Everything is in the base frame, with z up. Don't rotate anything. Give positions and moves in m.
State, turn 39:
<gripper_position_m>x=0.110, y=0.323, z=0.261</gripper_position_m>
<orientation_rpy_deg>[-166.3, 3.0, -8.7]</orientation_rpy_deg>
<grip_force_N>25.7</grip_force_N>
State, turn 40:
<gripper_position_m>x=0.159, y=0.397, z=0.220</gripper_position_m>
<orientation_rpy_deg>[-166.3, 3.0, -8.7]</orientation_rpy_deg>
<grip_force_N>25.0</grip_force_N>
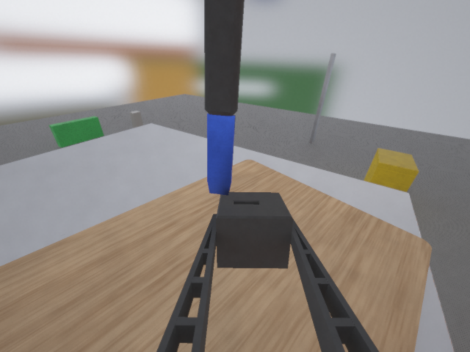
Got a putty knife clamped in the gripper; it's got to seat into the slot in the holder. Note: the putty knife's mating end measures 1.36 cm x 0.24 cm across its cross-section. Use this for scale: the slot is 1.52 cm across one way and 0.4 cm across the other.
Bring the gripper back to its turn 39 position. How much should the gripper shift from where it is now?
x=-0.049, y=-0.074, z=0.041
